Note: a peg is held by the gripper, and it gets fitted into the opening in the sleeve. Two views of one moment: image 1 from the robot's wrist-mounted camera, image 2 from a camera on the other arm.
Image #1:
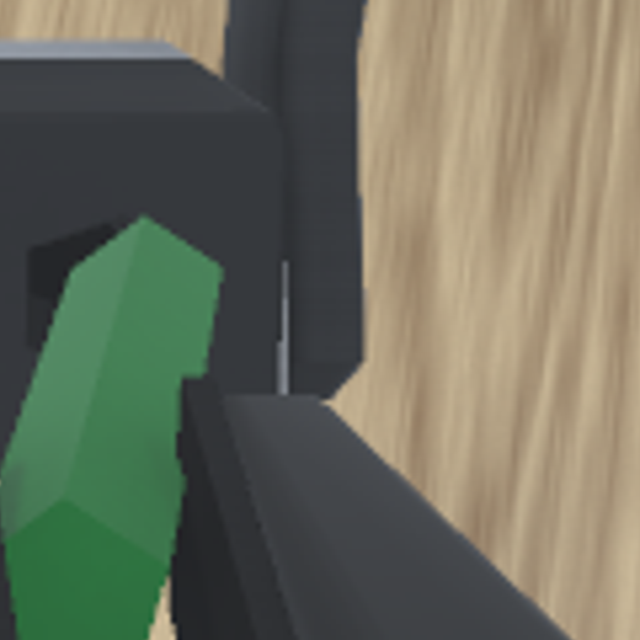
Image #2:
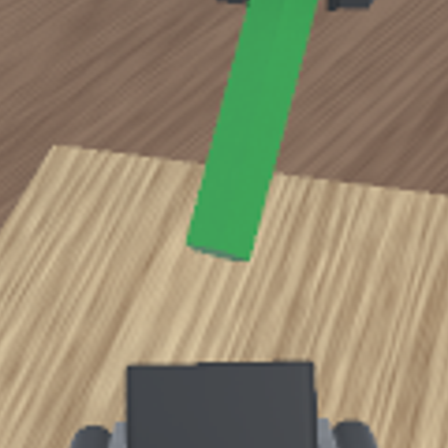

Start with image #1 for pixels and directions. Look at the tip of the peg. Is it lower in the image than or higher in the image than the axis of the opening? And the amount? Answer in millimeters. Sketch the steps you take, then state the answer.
Tip at (147, 292), opening at (97, 298)
Gap along the axis ≈ 11.3 mm
Pushed straight in, it lands at (97, 241)
Its miss has a component of 57.3 px up in the image
Scale that way ≈ 19.74 px/mm
Offset = 57.3 / 19.74 = 2.9 mm
Answer: 2.9 mm higher

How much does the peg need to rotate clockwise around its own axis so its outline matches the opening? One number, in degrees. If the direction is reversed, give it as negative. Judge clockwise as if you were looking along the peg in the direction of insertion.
23

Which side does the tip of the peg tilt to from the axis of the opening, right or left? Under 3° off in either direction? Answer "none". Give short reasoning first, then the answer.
Tip at (147, 292)
30 mm back along its center line: (94, 501)
If it were straight, that would be at (324, 475)
The difference has a component of 221.6 px left
At about 26.4 px/mm, that's 221.6 / 26.4 = 8.4 mm
Its back end leans asin(8.4 / 30) = 16° that way, so its tip points right
Answer: right

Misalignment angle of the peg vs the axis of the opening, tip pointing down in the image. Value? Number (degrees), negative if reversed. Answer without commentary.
-2
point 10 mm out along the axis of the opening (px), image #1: (140, 347)
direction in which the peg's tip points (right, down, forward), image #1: [0.17, -0.20, 0.97]
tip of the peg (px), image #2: (216, 253)
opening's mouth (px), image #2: (219, 363)
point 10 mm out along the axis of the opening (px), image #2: (216, 268)
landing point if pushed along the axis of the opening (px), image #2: (219, 363)
